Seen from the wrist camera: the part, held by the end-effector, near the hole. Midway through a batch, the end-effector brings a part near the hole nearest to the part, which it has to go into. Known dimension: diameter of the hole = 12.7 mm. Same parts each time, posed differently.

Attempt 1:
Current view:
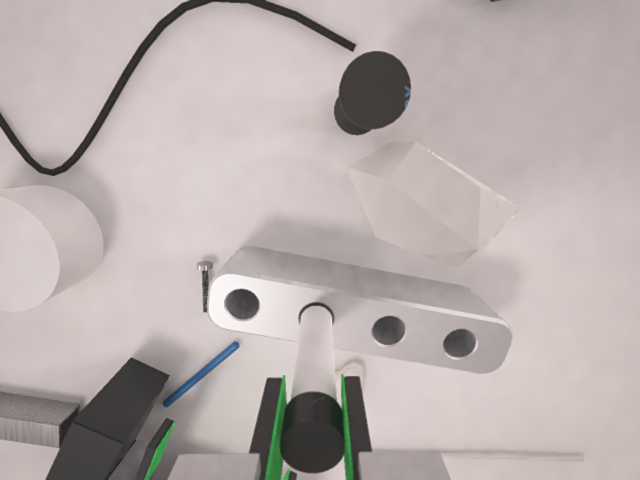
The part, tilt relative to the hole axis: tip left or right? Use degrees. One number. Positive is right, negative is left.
0

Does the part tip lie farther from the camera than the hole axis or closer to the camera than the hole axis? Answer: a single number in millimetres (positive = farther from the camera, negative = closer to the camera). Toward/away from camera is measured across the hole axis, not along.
0

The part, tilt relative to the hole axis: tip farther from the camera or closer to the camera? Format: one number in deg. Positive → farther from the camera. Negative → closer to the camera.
0
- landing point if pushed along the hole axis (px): [316, 318]
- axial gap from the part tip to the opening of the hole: 0 mm

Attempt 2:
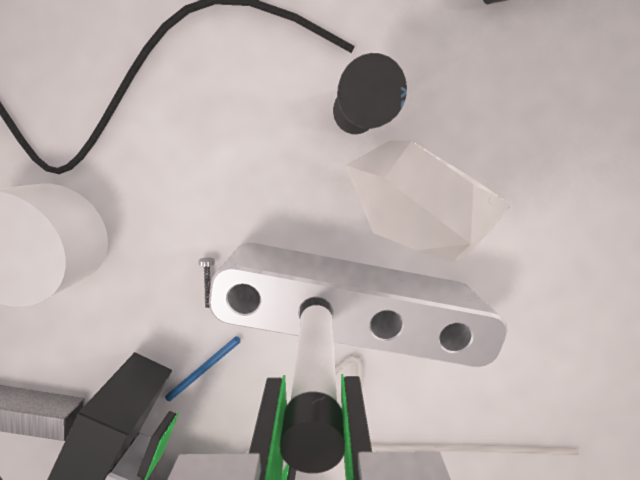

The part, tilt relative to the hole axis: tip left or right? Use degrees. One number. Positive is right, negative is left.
0

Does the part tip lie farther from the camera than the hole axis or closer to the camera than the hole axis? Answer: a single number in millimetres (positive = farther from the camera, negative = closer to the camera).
0

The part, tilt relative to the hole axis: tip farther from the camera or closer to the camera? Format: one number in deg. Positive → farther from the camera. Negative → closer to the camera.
0
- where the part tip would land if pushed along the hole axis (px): [316, 313]
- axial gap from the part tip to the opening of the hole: 4 mm

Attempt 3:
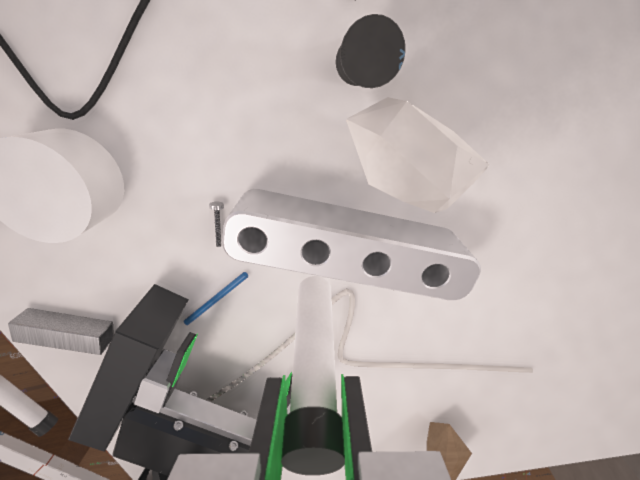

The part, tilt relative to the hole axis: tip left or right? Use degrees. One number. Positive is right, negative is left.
-1

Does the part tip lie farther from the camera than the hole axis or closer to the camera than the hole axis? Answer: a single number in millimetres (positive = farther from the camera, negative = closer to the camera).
-2

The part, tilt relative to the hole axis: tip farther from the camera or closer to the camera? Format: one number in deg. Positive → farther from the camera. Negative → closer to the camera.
-9
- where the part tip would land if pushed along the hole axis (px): [316, 248]
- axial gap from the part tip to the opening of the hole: 31 mm

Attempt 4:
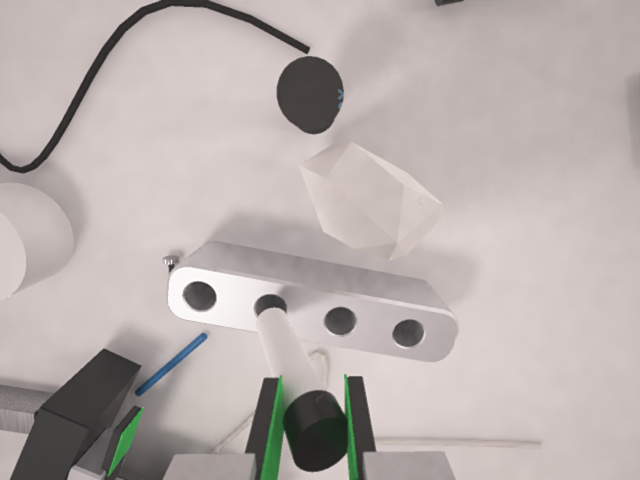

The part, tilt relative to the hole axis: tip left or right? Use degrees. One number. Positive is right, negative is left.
-19

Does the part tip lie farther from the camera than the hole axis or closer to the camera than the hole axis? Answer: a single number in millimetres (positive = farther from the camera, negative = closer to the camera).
-1
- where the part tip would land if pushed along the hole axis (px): [274, 309]
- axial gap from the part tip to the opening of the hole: 9 mm

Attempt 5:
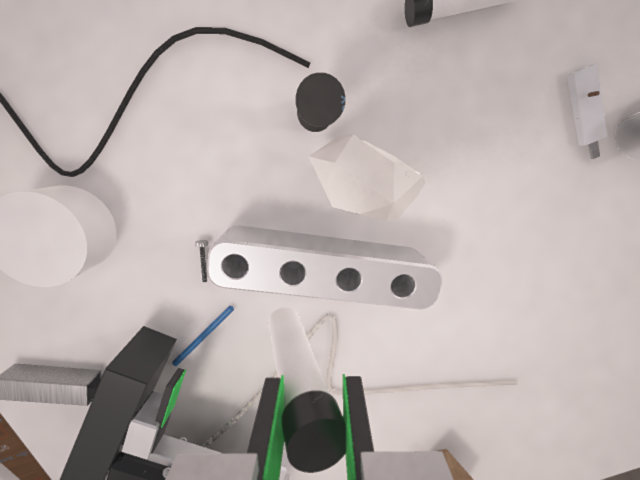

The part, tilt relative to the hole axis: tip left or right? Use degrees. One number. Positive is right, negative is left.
-11

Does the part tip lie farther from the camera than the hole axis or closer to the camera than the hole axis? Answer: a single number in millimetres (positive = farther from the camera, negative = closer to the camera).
+3

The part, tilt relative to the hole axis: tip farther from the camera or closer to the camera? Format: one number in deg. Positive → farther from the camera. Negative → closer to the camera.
+1
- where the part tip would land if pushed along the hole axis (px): [287, 278]
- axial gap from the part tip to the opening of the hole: 42 mm

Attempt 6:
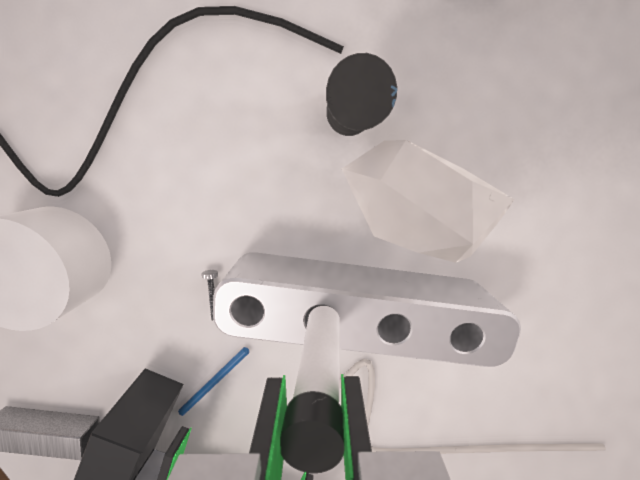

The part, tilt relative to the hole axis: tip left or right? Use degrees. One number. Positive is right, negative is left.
+3

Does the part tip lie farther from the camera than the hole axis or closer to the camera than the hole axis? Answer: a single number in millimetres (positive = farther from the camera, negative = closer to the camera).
-1

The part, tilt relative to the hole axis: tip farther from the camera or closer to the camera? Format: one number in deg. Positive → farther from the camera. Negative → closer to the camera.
0
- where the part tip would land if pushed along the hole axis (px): [324, 317]
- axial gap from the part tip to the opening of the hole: 1 mm

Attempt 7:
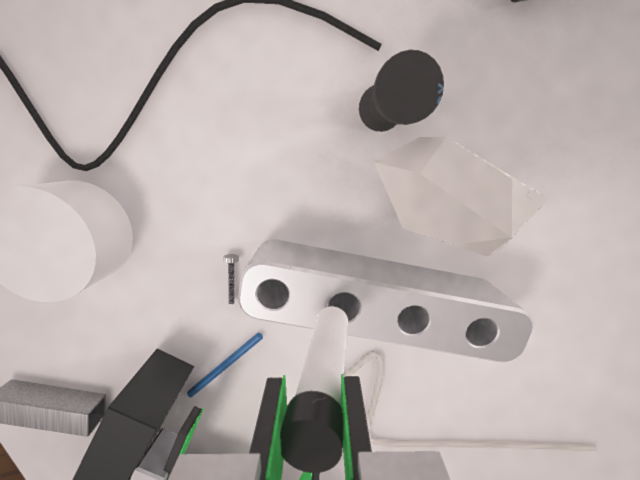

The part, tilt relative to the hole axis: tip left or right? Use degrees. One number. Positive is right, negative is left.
+7

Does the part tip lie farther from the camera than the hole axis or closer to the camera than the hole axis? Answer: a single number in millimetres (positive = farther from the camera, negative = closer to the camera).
+1

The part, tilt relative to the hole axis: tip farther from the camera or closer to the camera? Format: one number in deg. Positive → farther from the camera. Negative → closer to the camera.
+1
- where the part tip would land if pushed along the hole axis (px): [332, 312]
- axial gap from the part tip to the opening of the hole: 6 mm

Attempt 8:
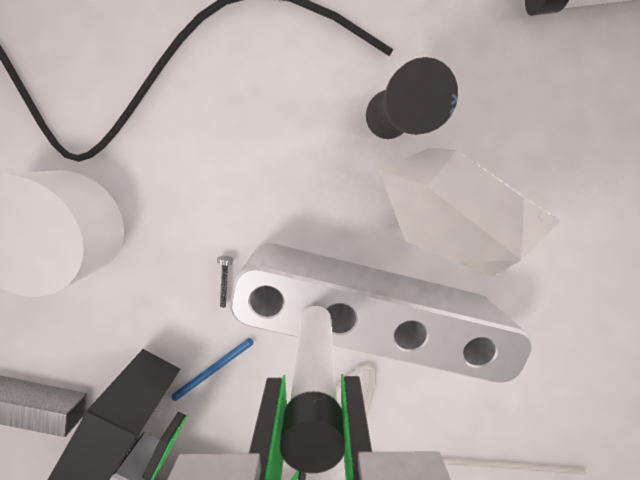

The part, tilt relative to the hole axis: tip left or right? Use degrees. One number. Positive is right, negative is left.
0

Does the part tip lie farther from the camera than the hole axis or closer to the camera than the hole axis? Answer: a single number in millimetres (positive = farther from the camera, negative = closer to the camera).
-1

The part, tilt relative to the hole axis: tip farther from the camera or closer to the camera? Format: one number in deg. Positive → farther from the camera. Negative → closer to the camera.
0
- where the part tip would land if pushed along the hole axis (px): [315, 318]
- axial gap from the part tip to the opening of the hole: 0 mm
